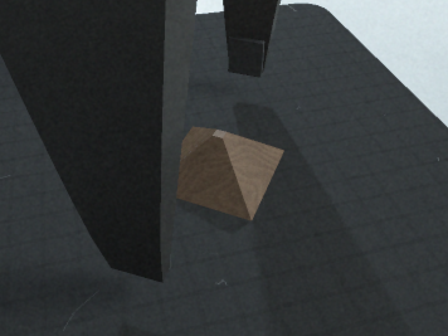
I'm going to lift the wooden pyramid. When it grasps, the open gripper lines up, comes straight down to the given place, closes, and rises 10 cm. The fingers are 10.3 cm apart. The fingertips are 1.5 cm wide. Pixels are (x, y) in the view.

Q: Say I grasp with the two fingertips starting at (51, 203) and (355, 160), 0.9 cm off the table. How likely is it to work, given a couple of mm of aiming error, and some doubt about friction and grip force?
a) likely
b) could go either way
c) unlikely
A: c
